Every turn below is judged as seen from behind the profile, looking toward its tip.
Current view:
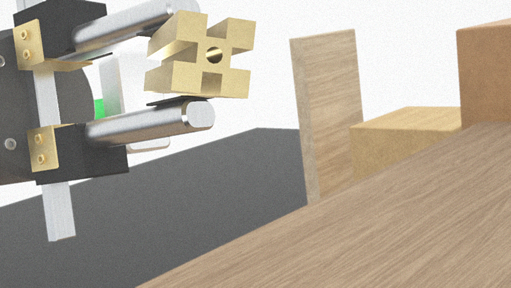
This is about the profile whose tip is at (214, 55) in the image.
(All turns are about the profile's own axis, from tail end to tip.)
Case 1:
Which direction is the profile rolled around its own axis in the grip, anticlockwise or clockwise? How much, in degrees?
Anticlockwise, 12.8 degrees
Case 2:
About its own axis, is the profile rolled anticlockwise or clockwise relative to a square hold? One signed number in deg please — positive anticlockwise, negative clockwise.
12.8
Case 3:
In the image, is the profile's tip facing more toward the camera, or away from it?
Toward
